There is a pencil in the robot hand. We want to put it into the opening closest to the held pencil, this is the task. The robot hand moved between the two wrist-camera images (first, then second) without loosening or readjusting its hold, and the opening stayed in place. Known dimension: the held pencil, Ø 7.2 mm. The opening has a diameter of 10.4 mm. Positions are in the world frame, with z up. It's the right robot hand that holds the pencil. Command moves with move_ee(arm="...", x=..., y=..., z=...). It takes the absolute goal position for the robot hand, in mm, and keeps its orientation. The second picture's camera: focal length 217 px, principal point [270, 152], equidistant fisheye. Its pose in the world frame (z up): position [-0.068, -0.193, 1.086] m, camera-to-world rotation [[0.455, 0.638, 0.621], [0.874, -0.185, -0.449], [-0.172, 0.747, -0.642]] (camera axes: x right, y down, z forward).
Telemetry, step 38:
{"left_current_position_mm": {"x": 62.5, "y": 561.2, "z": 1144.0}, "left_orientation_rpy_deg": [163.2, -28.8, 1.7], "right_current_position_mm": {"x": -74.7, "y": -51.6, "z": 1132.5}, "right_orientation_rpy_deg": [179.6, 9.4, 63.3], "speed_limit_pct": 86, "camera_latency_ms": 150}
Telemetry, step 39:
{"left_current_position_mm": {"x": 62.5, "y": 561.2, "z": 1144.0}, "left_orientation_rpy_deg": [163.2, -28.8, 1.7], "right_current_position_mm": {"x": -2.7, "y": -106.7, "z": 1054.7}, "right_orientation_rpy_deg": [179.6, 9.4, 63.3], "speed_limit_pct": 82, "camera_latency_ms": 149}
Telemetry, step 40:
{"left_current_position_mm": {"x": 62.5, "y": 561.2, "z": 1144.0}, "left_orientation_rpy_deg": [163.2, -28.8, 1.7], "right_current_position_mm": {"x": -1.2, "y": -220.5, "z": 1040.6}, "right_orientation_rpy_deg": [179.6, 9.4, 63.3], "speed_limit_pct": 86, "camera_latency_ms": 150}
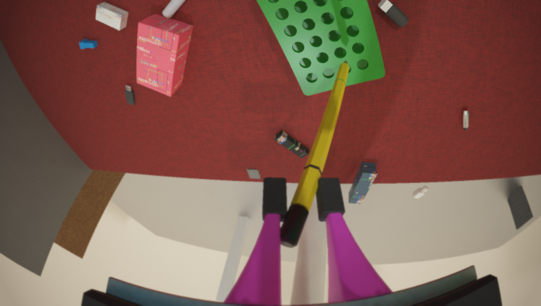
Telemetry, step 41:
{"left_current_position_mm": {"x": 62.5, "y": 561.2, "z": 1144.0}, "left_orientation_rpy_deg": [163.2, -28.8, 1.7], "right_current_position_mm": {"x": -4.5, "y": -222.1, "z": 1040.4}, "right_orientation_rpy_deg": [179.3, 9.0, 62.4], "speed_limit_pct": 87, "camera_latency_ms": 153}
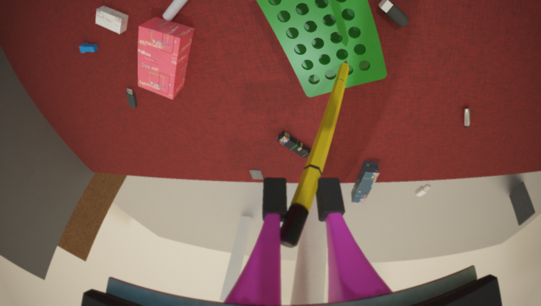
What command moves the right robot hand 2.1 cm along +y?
move_ee(arm="right", x=-4.5, y=-201.1, z=1040.4)
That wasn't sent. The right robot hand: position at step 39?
{"x": -2.7, "y": -106.7, "z": 1054.7}
